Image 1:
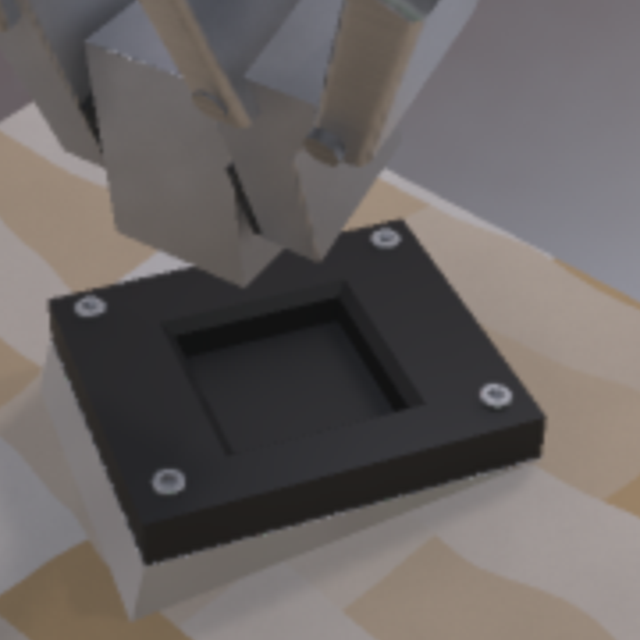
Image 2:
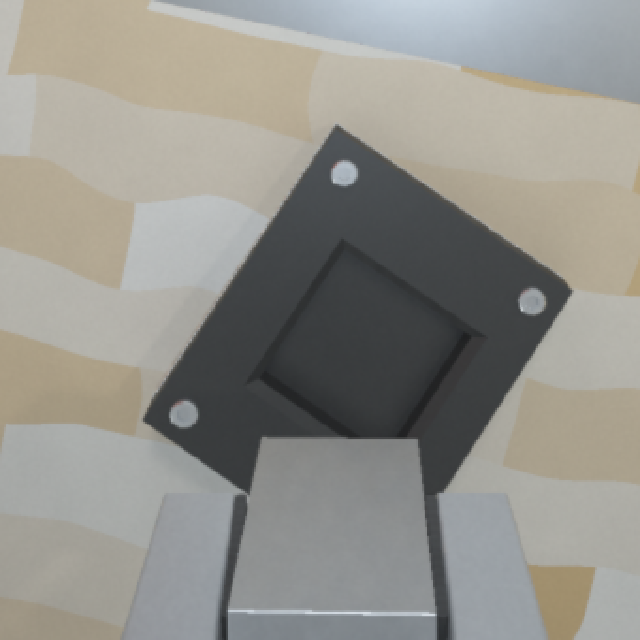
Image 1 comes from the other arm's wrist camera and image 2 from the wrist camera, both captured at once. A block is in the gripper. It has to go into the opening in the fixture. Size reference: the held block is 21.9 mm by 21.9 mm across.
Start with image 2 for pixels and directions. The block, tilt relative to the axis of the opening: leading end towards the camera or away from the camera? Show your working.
If it were straight, the block would be seen about 28° from end-on
It's seen about 34° from end-on
Its back end leans 34 - 28 = 6° away from the camera, so its leading end points towards the camera
Answer: Towards

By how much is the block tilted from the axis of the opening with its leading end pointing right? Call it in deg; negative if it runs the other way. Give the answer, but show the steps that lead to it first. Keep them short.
Leading end at (339, 513)
20 mm back along its center line: (335, 623)
If it were straight, that would be at (338, 607)
The difference has a component of 4.2 px left
At about 8.41 px/mm, that's 4.2 / 8.41 = 0.5 mm
Its back end leans asin(0.5 / 20) = 1° that way, so its leading end points right
Answer: 1

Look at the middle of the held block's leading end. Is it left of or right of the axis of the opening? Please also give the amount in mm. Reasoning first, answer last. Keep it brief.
Leading end at (339, 513), opening at (365, 361)
Gap along the axis ≈ 31.4 mm
Pushed straight in, it lands at (339, 413)
Its miss has a component of 27.1 px left
Scale that way ≈ 5.67 px/mm
Offset = 27.1 / 5.67 = 4.8 mm
Answer: 4.8 mm left

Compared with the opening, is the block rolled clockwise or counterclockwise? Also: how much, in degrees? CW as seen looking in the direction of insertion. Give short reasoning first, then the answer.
Across its leading end, its midline runs from (261, 512) to (417, 514)
Matched to the opening, that would run from (275, 470) to (403, 556)
So it's rolled about 34° counterclockwise
Answer: 34° counterclockwise

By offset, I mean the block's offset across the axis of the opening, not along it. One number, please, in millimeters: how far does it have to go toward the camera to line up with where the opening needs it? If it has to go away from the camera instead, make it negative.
+8.8 mm

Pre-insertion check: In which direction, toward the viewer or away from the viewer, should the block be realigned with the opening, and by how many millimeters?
Toward the viewer, 8.8 mm
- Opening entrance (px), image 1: (288, 362)
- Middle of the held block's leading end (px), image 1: (227, 214)
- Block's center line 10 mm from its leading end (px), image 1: (220, 157)
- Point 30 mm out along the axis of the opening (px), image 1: (290, 202)
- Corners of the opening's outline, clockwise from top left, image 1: (174, 327), (338, 287), (410, 399), (233, 445)
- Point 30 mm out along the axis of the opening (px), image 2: (371, 443)
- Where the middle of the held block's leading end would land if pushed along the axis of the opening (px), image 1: (229, 383)
